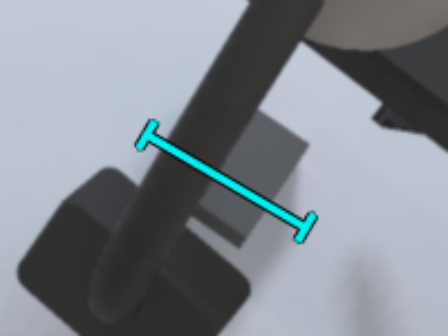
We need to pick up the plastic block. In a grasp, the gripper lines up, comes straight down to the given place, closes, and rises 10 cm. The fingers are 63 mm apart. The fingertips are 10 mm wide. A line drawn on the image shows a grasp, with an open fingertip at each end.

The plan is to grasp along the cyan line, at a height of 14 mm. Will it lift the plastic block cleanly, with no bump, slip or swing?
Yes.
